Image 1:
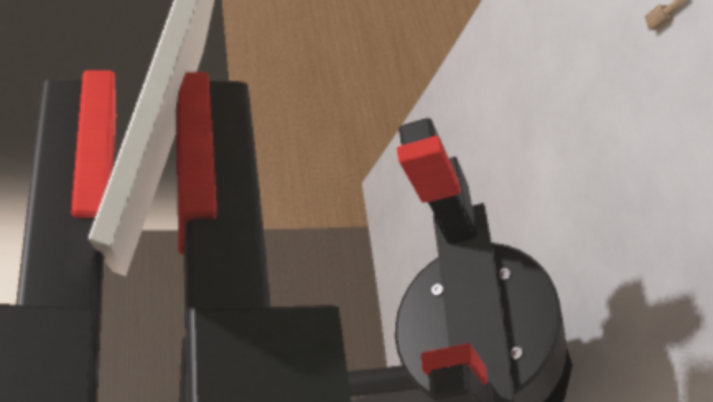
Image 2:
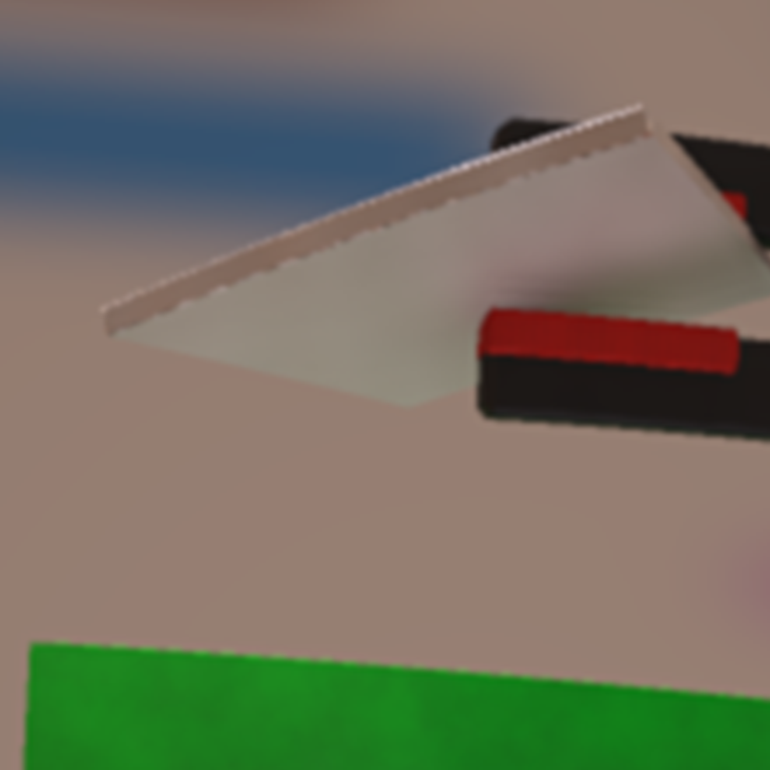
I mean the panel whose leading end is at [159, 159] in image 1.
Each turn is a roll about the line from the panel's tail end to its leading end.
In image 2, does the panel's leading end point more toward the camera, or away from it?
Toward
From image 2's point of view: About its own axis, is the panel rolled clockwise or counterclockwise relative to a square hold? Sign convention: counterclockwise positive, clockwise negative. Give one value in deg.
18
